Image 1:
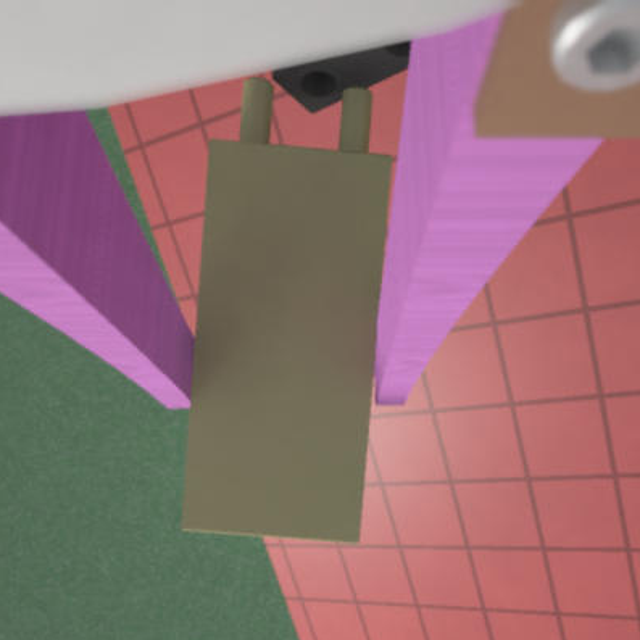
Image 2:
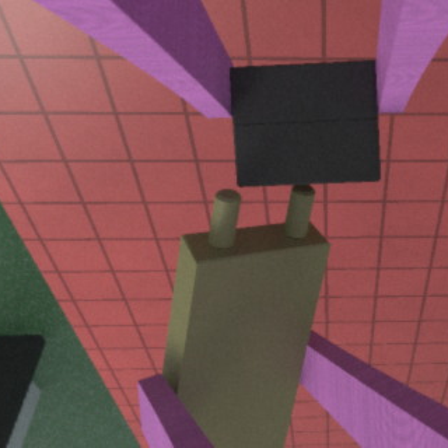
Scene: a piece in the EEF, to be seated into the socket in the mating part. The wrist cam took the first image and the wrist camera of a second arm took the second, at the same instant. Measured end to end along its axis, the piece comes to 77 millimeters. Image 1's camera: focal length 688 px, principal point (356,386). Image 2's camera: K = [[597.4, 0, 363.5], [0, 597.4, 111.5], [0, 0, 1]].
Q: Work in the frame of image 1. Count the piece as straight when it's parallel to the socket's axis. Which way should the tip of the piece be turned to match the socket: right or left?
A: Left

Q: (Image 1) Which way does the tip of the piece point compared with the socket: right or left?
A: Right

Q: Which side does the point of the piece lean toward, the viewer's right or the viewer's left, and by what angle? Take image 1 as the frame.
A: The viewer's right, 6°

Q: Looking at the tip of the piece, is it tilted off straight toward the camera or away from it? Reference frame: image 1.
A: Toward

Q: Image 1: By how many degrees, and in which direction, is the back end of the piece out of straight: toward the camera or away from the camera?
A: 19°, away from the camera

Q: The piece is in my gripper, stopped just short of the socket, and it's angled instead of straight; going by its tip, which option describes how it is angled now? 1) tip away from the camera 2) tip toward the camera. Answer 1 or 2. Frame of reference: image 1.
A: 2

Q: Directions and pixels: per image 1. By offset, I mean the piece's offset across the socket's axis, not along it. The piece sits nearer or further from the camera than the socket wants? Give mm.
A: Further, 3.3 mm.

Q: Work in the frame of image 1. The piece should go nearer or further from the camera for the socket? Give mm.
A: Nearer, 3.3 mm.

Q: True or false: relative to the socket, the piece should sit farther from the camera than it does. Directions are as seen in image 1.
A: False

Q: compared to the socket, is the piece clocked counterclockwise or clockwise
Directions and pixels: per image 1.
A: clockwise

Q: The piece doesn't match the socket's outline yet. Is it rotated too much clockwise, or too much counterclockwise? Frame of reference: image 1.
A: It's rotated too much clockwise.

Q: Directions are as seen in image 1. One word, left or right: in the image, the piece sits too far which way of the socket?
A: left
